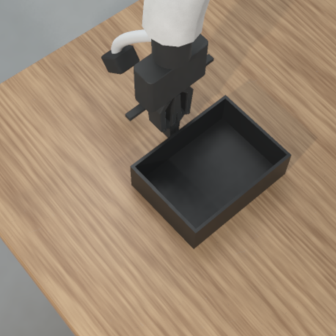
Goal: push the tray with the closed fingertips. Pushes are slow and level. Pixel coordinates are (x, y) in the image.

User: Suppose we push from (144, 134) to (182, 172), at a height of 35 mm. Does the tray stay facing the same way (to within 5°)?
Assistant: No
